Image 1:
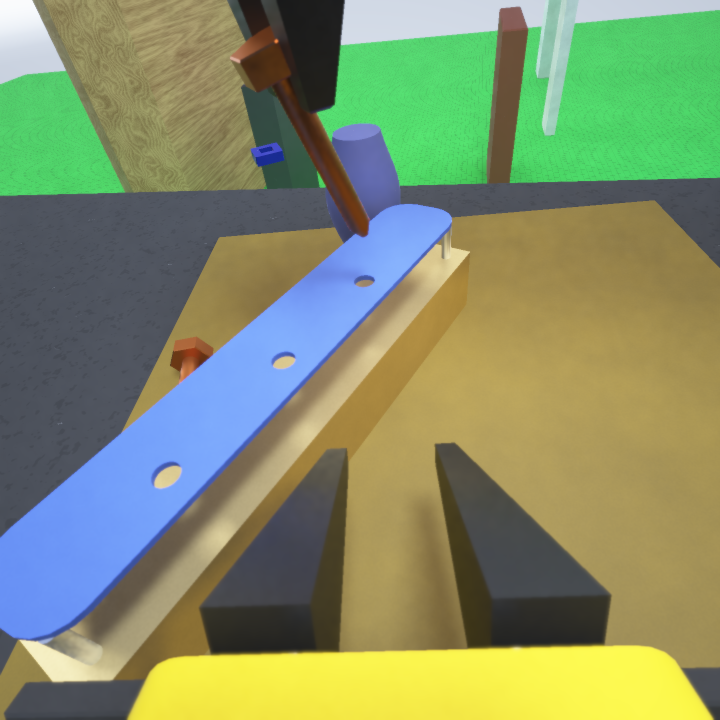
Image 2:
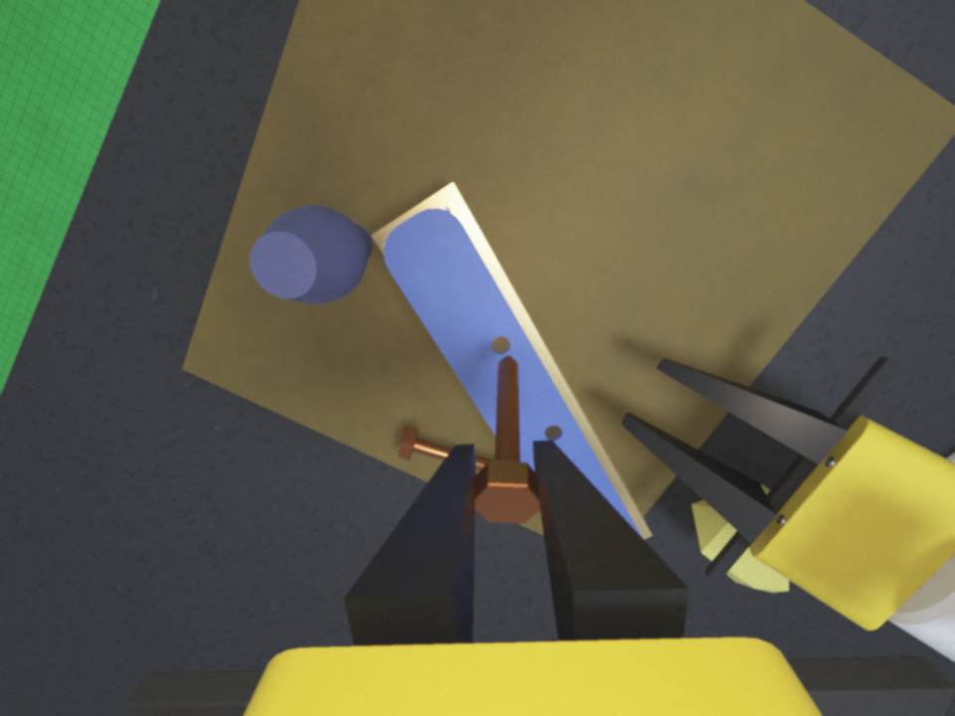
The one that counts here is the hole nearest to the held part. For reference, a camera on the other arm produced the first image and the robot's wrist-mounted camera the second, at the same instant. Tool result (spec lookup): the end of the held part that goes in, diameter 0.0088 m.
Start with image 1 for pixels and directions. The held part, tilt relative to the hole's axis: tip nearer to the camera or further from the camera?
Further
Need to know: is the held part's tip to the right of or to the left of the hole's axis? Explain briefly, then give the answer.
Tip at (364, 234), hole at (364, 281)
Gap along the axis ≈ 23.2 mm
Pushed straight in, it lands at (370, 282)
Its miss has a component of 5.5 px to the right
Scale that way ≈ 2.29 px/mm
Offset = 5.5 / 2.29 = 2.4 mm
So: Right
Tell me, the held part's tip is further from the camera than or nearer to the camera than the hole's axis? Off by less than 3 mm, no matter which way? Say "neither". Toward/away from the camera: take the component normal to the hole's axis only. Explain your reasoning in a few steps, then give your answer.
Image 1: tip at (364, 234), hole at (364, 281)
Image 2: tip at (508, 358), hole at (501, 345)
Let g be the gap along the axis, d the offset away from image 1's camera, and s the offset to the right in image 1
s ≈ 2.4 mm
In image 1 it looks 18.2 mm out along the axis: 0.83 g + 0.56 d = 18.2
In image 2 it looks 2.6 mm across the axis (right is positive): -0.88 d + 0.48 s = 2.6
Solving: g = 23.0 mm, d = -1.6 mm
So: neither
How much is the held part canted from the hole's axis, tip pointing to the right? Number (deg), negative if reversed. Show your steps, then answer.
Tip at (364, 234)
50 mm back along its center line: (302, 114)
If it were straight, that would be at (348, 94)
The difference has a component of 48.4 px to the left
At about 3.1 px/mm, that's 48.4 / 3.1 = 15.6 mm
Its back end leans asin(15.6 / 50) = 18° that way, so its tip points to the right
So: +18
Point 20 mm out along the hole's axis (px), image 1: (359, 240)
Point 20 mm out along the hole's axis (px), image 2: (502, 359)
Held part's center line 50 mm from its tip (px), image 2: (507, 447)
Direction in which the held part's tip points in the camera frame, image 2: [0.07, -0.62, 0.78]
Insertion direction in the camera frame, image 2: [0.03, -0.33, 0.94]
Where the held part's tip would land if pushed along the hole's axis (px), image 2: (506, 342)
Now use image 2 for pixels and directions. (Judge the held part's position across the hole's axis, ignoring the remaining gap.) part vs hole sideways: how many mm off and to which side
2.6 mm, right
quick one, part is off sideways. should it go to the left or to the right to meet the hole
to the left
